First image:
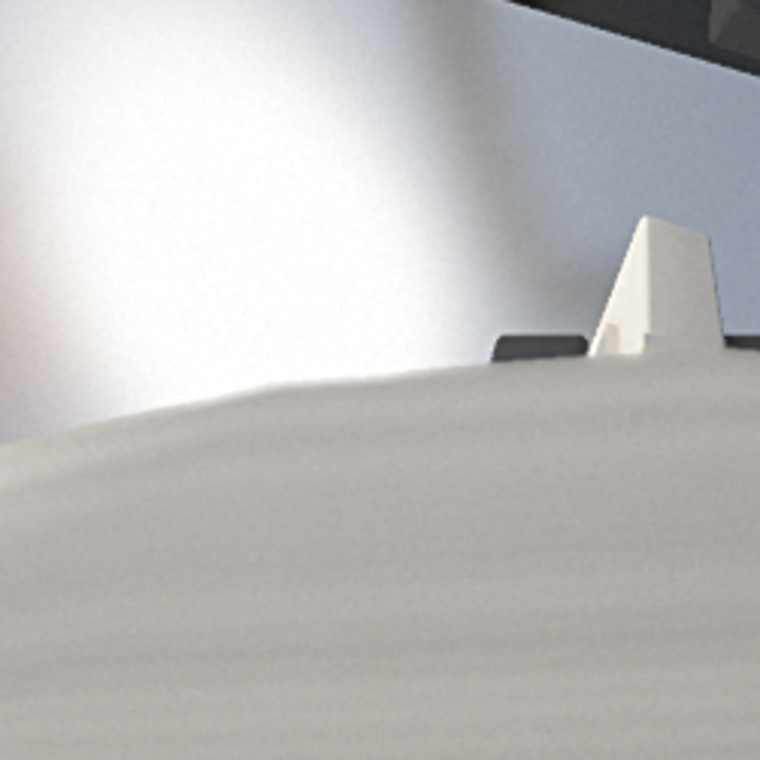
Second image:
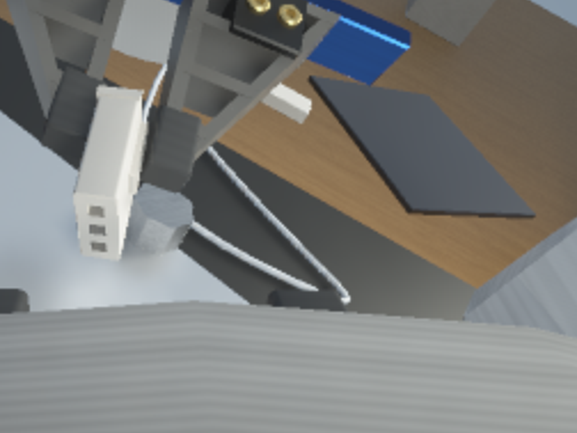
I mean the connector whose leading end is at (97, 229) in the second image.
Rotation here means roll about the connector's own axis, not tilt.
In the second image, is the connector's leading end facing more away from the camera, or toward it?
Toward
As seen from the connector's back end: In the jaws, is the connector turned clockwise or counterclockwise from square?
Clockwise
